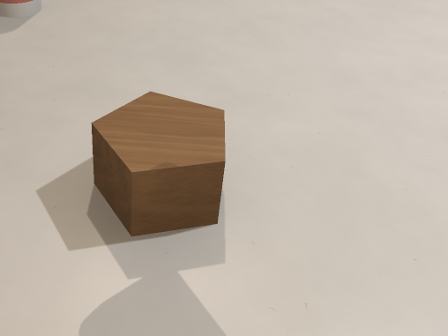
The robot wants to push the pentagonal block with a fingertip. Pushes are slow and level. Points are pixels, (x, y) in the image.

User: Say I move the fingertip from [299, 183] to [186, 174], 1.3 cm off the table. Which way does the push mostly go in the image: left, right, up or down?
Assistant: left

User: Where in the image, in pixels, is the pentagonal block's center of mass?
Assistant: [163, 160]

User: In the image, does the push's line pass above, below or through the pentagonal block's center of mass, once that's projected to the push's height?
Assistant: Through it

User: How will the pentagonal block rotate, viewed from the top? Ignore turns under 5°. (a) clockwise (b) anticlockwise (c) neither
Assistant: c
